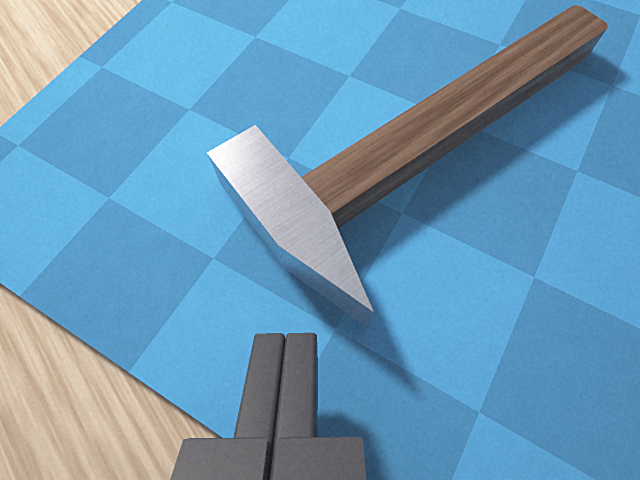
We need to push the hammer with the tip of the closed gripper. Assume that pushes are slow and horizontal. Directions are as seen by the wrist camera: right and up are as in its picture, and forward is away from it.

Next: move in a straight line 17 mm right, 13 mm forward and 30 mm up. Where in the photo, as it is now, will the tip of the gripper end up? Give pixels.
(339, 258)

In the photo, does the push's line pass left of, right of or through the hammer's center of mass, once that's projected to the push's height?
Right of it

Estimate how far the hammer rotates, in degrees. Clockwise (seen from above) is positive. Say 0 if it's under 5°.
-18
